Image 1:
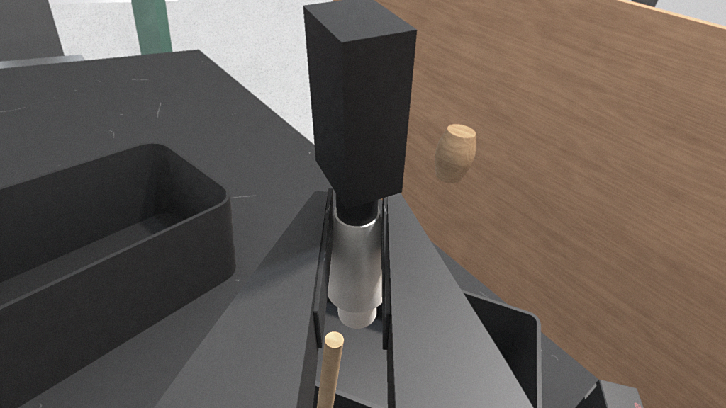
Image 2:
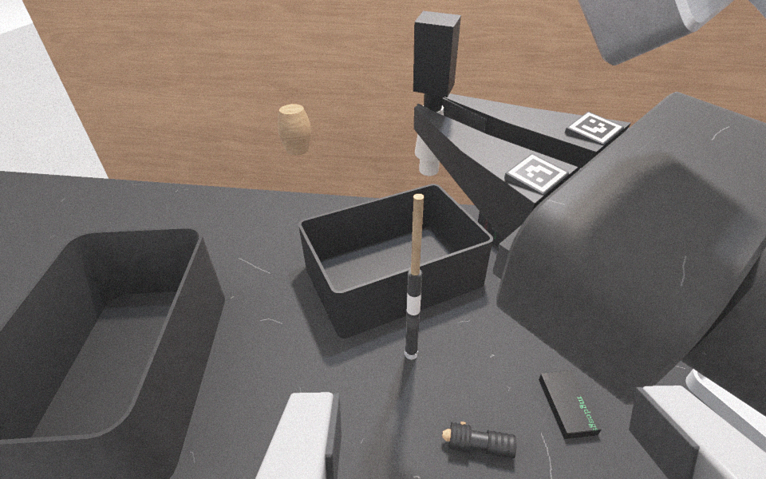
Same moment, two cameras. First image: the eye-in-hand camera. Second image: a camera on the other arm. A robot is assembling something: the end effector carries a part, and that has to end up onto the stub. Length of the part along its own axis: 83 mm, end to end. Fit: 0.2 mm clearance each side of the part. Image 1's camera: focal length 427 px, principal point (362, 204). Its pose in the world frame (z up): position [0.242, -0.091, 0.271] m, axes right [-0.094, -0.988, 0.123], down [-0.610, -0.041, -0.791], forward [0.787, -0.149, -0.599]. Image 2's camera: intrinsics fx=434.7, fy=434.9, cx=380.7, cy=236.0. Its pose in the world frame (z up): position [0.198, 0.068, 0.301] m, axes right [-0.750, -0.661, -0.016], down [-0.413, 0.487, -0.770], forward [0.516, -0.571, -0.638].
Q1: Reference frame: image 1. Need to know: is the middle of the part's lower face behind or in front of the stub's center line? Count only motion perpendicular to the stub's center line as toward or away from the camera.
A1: in front

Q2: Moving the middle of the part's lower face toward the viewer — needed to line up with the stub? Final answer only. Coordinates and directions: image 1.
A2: no

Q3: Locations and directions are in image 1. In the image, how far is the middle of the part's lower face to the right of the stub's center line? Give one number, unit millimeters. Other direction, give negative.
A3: 6

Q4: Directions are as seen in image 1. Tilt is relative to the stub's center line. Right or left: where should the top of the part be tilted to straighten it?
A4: right

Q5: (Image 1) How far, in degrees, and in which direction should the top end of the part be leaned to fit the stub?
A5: 6° to the right

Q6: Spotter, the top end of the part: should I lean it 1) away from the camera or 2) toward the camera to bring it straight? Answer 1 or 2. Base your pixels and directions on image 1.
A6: 1
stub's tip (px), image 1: (334, 339)
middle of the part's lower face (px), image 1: (357, 312)
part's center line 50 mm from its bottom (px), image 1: (357, 177)
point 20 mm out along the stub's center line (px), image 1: (340, 297)
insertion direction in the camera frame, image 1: [-0.12, 0.79, 0.60]
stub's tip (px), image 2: (418, 196)
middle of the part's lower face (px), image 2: (429, 170)
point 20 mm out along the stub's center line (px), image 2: (420, 167)
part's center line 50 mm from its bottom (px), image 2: (433, 88)
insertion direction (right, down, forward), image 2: [0.02, 0.77, 0.64]
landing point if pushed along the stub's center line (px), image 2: (427, 194)
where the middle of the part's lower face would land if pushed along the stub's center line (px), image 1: (351, 346)

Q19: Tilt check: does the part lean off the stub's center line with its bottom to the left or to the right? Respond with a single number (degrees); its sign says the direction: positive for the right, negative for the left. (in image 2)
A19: 0
